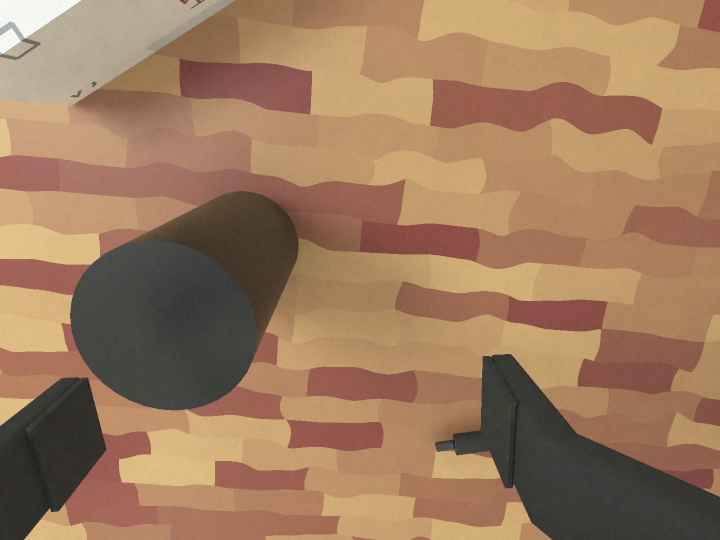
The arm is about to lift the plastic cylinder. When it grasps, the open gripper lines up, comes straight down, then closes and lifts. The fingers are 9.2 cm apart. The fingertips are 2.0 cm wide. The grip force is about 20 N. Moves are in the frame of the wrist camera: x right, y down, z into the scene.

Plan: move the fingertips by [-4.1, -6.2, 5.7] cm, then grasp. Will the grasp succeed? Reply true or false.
false
